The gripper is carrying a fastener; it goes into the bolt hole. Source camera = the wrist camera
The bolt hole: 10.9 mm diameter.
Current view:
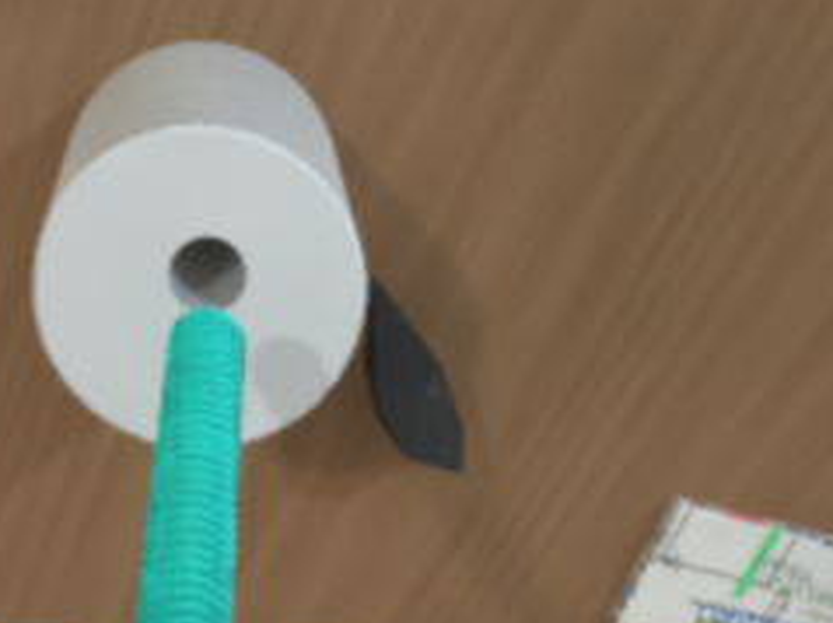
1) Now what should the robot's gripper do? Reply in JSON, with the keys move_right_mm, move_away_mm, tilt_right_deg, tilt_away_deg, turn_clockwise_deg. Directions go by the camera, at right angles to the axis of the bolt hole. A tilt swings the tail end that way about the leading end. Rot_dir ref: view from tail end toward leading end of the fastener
{"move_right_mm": 0.0, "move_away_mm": -0.9, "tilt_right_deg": 3, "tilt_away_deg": -11, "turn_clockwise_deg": 0}
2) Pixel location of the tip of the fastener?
(207, 339)
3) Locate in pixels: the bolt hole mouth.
(207, 275)
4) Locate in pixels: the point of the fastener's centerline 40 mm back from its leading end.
(189, 557)
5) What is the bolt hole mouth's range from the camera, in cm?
18.8 cm
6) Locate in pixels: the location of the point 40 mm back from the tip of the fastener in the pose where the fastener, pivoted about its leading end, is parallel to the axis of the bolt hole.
(206, 495)
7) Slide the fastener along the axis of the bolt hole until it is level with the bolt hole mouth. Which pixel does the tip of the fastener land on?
(207, 282)
